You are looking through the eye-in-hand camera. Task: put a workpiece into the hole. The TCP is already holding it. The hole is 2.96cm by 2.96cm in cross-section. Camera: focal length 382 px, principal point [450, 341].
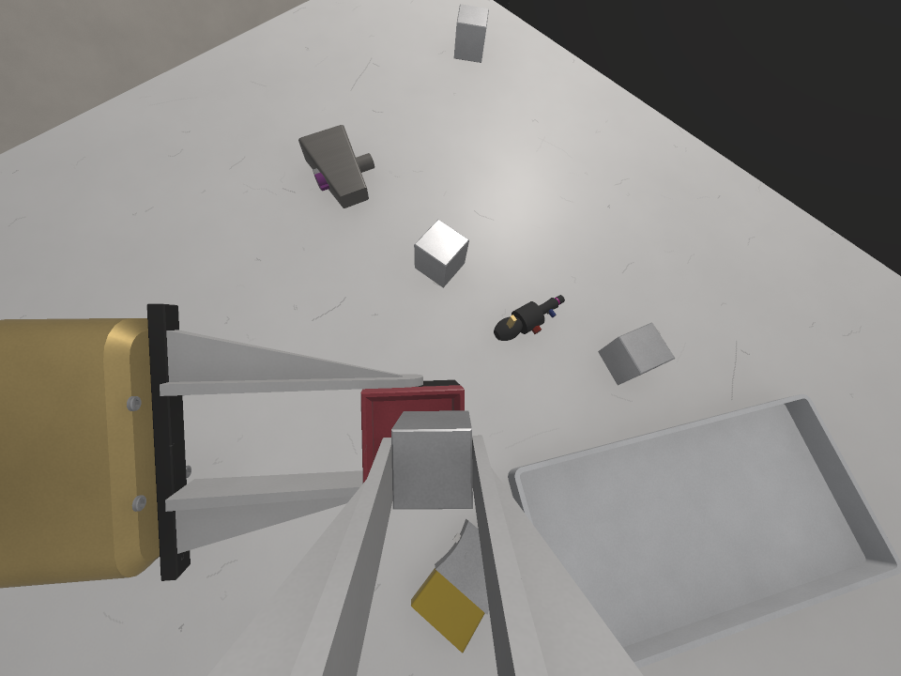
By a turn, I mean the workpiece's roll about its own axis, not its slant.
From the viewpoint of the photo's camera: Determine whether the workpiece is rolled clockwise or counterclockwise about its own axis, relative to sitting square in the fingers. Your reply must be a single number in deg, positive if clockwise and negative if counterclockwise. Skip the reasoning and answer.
0
